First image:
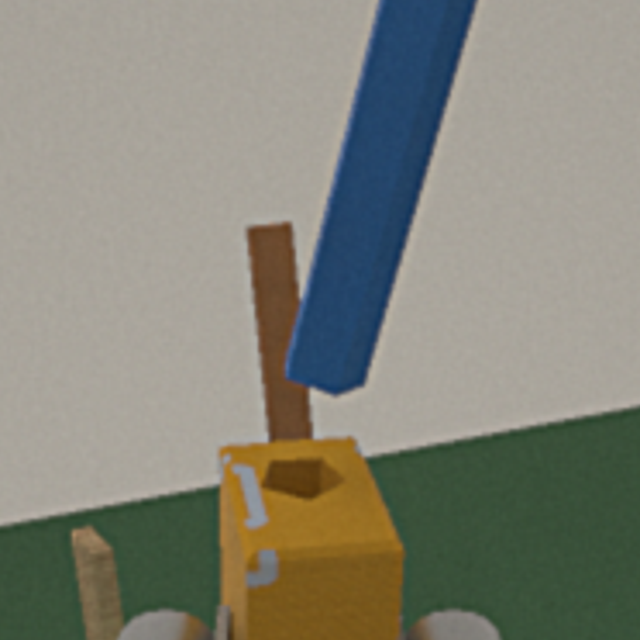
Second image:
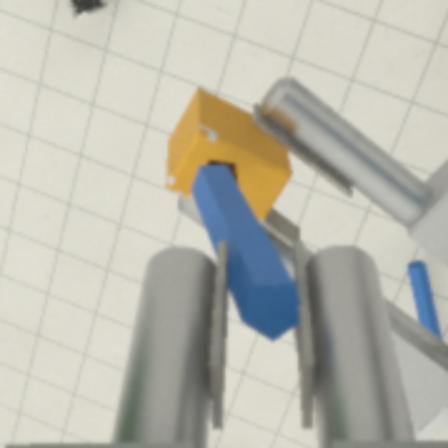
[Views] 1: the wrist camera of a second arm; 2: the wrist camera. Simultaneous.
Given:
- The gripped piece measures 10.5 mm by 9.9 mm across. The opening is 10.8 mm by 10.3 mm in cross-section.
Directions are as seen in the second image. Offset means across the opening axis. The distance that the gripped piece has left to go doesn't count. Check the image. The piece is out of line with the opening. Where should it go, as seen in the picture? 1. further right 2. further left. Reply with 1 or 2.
1
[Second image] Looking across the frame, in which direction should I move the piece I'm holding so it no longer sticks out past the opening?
To the right.
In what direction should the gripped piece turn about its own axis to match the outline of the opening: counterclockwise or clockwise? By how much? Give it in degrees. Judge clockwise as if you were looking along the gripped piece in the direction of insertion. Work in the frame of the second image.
8 degrees clockwise
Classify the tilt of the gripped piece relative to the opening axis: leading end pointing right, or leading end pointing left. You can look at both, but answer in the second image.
left
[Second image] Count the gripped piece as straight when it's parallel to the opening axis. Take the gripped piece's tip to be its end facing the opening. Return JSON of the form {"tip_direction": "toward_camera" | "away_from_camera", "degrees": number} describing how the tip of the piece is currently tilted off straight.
{"tip_direction": "away_from_camera", "degrees": 12}
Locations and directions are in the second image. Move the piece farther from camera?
Yes
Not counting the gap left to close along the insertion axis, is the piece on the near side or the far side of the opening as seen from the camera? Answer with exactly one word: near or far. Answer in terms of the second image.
near
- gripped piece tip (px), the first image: (321, 376)
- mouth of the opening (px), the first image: (301, 477)
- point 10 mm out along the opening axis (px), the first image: (302, 405)
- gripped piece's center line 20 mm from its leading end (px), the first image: (364, 219)
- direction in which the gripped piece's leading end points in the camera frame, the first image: [-0.24, 0.85, 0.47]
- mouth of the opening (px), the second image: (219, 177)
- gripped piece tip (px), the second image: (212, 183)
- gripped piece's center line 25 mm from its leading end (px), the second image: (227, 214)
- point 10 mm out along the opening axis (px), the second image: (220, 196)
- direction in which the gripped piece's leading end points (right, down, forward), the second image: [-0.17, -0.28, 0.95]
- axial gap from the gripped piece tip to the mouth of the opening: 11.8 mm
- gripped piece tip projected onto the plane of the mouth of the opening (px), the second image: (211, 162)
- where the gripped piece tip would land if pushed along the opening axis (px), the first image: (319, 460)
